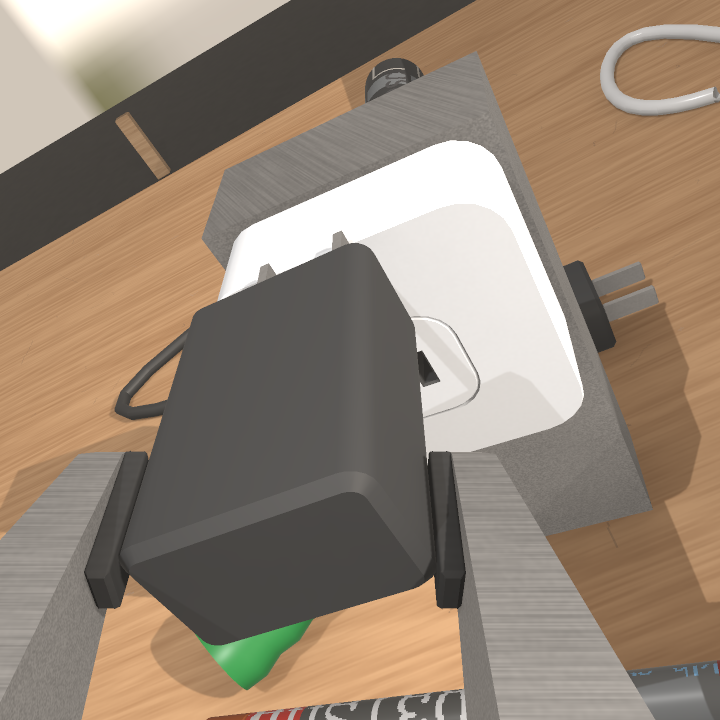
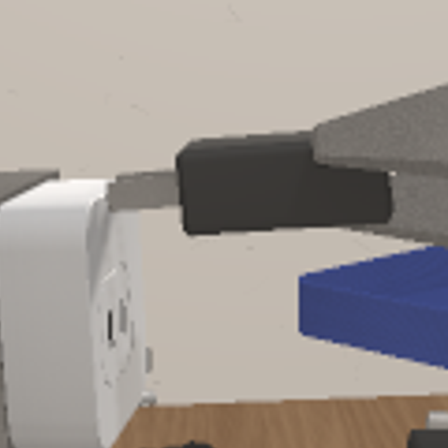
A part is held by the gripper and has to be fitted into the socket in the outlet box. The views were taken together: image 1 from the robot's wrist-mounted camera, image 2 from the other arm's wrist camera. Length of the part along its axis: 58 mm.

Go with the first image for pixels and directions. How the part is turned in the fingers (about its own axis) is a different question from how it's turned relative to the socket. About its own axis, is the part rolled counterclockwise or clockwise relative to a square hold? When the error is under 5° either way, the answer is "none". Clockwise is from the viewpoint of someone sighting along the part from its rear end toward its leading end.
Counterclockwise
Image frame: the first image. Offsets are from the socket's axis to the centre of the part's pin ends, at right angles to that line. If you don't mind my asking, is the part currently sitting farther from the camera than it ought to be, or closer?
closer
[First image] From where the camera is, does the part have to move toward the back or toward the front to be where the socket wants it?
back
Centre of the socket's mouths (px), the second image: [116, 323]
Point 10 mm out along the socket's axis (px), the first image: [389, 421]
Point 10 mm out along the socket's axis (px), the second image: [162, 323]
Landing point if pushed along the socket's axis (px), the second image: [108, 193]
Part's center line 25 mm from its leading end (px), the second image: [230, 183]
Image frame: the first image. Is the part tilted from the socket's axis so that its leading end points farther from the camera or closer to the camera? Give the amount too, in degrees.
4° farther
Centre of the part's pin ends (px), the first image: [310, 263]
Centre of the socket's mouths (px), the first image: [389, 380]
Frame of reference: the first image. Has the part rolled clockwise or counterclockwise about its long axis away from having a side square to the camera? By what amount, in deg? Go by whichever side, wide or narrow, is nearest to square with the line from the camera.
34° counterclockwise
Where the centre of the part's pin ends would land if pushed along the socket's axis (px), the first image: [310, 260]
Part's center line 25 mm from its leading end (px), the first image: [299, 363]
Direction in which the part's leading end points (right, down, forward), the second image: [-0.98, 0.05, 0.21]
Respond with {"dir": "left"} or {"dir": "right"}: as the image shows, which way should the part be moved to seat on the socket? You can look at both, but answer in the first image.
{"dir": "right"}
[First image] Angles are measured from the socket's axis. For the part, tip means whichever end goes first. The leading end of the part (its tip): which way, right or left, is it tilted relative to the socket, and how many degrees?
Left, 2°
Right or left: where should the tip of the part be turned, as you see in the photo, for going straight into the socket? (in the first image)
right
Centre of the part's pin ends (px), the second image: [111, 193]
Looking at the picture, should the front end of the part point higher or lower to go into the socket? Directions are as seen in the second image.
higher
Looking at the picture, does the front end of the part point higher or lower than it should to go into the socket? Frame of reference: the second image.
lower
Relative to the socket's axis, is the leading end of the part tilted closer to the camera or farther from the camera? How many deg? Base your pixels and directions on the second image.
3° closer
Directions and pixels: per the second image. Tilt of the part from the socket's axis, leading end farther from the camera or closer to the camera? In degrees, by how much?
3° closer
